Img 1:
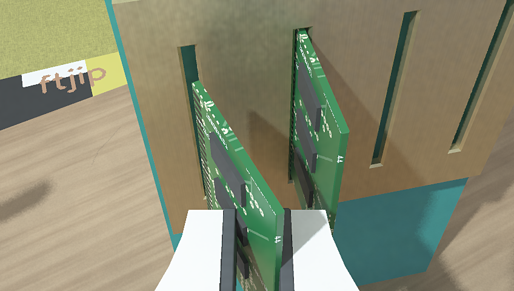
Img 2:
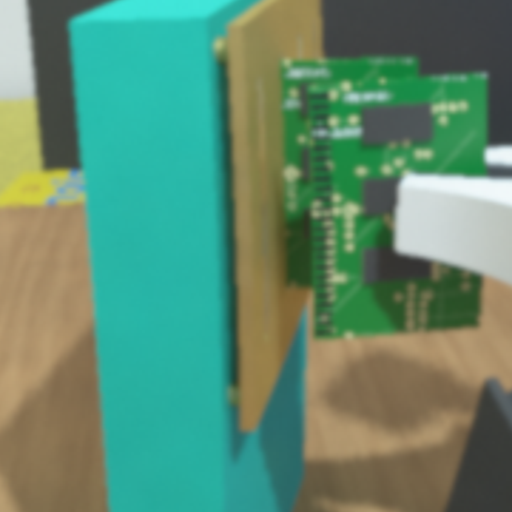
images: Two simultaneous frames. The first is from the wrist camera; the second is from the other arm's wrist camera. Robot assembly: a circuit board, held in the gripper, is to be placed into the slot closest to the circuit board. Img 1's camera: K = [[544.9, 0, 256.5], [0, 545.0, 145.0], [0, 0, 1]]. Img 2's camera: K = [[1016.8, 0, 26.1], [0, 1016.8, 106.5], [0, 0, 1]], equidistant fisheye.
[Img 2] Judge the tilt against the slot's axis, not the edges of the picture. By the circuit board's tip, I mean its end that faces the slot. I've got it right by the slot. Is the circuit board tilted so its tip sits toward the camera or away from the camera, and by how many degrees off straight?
Tip toward the camera, 13.9°

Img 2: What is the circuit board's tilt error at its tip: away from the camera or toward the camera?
The tip is off by 13.9° toward the camera.

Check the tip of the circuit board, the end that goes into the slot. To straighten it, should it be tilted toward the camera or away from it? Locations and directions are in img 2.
Away from it

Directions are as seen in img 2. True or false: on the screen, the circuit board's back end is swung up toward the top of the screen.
True
